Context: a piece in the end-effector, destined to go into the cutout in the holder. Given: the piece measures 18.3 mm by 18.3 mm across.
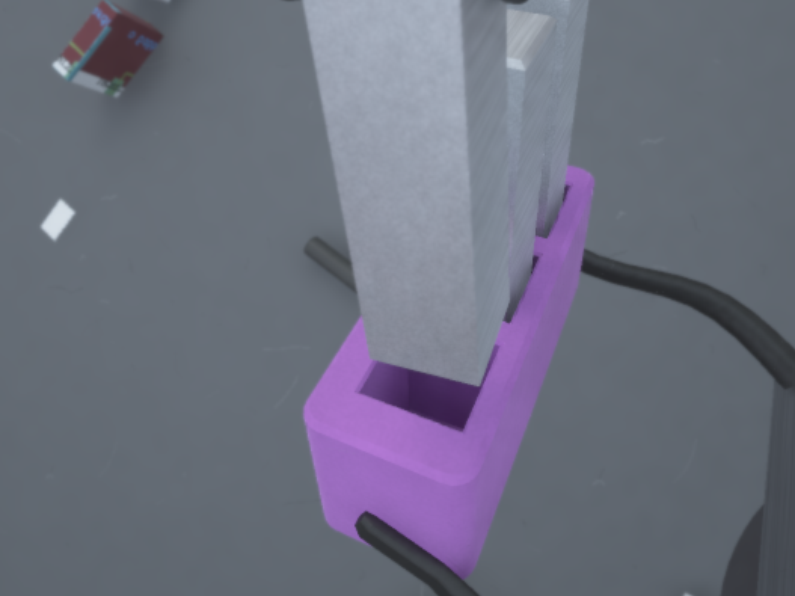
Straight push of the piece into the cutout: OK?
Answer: No. Tilt the piece's back end 3° right, pivoting on its tip. Turn it 4° clockwise, as seen from its back end. Shift the piece 2.0 mm left and 7.6 mm farther from the camera. Then push it straight in.

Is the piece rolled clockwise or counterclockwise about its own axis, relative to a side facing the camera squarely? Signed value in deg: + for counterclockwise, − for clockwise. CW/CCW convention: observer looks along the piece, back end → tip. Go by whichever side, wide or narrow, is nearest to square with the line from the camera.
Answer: -23
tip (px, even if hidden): [442, 333]
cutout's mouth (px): [431, 366]
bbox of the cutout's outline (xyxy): [358, 312, 500, 430]
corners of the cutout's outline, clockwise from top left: [404, 312], [500, 343], [462, 430], [358, 390]
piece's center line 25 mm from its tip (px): [431, 219]
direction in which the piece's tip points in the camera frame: [0.10, 0.80, 0.60]

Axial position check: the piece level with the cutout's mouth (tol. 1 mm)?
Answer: no
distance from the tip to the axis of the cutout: 7.8 mm
